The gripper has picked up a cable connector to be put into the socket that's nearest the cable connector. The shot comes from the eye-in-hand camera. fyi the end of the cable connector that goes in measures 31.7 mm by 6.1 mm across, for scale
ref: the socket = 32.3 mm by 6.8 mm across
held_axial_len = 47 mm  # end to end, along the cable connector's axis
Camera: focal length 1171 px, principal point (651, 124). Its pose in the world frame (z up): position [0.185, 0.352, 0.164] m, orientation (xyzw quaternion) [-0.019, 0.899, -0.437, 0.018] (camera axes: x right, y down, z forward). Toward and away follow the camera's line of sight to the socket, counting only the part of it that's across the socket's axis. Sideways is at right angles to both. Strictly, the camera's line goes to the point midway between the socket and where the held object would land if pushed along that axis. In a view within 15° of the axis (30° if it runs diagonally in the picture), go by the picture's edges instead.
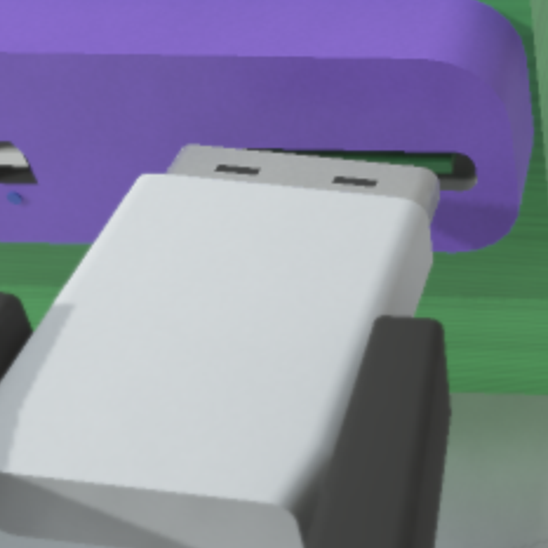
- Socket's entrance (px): (355, 169)
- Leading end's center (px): (310, 173)
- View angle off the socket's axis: 44°
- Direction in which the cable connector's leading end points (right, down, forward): [0.10, -0.62, 0.78]
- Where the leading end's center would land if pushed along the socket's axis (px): (335, 116)
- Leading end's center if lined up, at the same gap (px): (333, 228)
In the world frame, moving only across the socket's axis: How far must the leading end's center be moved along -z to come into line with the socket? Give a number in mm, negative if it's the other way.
8.9
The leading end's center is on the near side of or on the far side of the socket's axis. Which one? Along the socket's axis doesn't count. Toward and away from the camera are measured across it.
Near side
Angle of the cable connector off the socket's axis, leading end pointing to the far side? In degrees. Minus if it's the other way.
-1
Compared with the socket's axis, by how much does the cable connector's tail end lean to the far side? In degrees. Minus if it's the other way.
1
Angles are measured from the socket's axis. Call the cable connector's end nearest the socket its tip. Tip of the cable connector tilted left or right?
Right
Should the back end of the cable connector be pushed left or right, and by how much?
Right, 2°
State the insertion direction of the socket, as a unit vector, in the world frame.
[0.00, -1.00, 0.00]
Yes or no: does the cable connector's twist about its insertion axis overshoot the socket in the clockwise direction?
Yes
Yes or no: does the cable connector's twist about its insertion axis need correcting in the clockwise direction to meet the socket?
No
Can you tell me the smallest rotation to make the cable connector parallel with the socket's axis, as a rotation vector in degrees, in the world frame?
[0, 0, 3]
